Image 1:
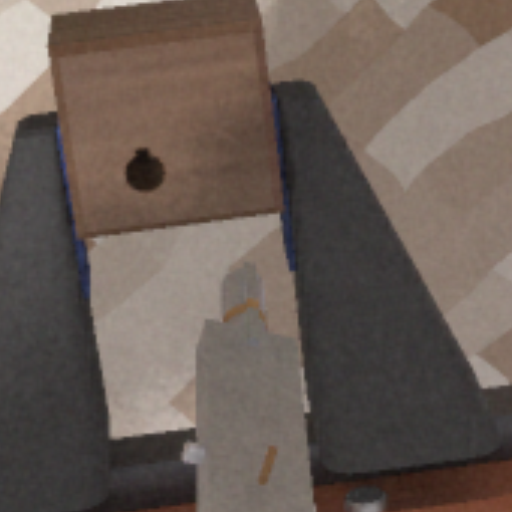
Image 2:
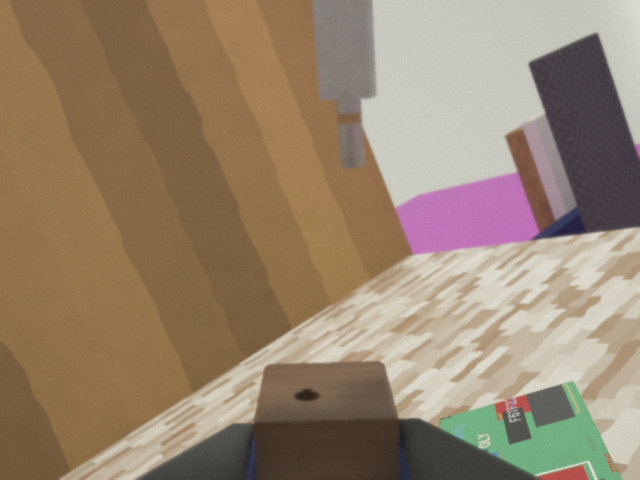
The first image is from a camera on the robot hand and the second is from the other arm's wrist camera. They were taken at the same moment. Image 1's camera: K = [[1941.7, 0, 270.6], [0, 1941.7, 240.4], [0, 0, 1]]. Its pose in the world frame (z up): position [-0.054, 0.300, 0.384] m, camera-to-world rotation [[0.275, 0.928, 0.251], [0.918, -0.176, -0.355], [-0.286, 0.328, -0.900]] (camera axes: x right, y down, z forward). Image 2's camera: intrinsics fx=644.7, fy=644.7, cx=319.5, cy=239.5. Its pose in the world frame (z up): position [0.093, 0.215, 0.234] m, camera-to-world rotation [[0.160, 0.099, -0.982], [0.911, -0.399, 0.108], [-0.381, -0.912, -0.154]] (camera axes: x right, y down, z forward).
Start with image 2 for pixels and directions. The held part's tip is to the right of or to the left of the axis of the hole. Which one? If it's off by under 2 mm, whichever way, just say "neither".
right

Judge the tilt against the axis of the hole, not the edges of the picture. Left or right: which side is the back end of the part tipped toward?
Left

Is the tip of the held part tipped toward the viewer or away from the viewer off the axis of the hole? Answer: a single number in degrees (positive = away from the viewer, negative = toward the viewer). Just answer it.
8

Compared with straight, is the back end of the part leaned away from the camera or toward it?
Toward the camera

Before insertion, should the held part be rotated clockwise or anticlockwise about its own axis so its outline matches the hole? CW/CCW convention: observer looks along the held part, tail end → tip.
anticlockwise

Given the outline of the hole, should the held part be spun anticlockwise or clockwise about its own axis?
anticlockwise
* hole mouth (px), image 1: (145, 173)
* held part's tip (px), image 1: (242, 286)
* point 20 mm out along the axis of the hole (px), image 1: (148, 234)
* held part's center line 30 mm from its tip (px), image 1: (253, 474)
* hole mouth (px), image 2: (306, 395)
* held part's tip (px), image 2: (352, 165)
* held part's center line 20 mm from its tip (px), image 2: (344, 32)
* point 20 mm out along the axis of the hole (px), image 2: (303, 281)
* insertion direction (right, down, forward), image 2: [0.03, 0.98, 0.20]
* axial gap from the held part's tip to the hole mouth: 39 mm
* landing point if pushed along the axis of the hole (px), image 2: (356, 392)
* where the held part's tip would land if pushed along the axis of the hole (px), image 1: (221, 160)
